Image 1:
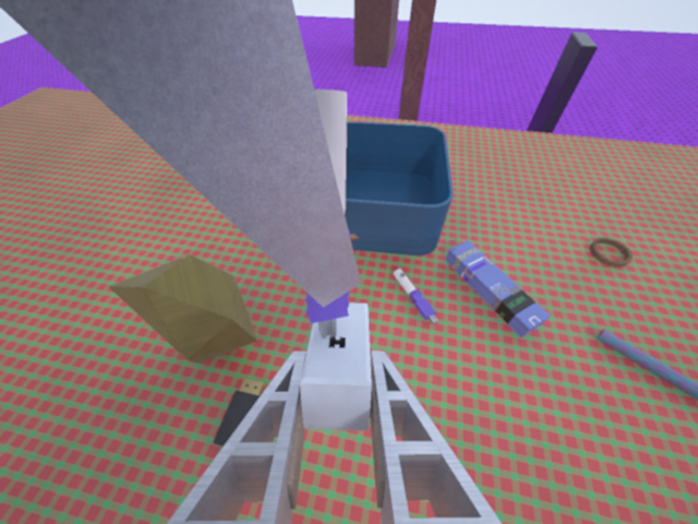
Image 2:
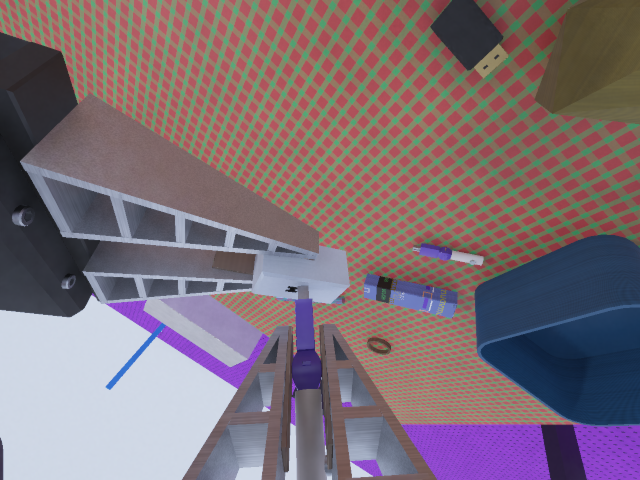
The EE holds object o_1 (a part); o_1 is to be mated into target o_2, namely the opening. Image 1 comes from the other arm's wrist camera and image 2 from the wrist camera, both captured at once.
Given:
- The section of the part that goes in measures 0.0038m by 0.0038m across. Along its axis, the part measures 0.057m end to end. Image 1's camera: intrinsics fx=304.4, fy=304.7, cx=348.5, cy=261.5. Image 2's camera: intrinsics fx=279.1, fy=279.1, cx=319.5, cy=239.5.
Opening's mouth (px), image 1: [337, 342]
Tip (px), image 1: [327, 333]
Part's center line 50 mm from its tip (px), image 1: [325, 129]
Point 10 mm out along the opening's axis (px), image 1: [337, 310]
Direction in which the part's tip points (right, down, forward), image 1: [-0.02, 0.92, 0.40]
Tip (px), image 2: [303, 287]
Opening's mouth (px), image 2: [292, 289]
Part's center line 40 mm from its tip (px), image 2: [309, 423]
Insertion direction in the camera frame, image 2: [-0.05, -0.81, 0.59]
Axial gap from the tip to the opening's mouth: 0.2 mm
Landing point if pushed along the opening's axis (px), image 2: [303, 287]
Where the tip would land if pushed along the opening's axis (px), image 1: [327, 334]
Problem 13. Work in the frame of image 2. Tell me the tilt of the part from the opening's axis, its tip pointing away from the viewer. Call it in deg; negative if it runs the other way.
-1
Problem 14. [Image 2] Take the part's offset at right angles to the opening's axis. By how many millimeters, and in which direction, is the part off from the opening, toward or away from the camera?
1.7 mm toward the camera
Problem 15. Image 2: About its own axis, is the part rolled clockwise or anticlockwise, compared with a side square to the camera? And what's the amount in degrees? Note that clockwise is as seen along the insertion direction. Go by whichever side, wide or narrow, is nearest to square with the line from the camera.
Can't tell exactly from this view: probably between 21 deg clockwise and 23 deg anticlockwise. A closer look or another angle would help.
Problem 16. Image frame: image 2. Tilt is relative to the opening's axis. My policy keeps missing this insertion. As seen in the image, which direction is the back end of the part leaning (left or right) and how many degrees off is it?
Right, 2 degrees
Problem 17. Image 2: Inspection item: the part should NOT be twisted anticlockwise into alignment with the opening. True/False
True
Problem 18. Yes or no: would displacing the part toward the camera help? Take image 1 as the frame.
Yes
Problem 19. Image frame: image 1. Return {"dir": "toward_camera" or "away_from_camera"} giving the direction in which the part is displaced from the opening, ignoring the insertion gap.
{"dir": "away_from_camera"}
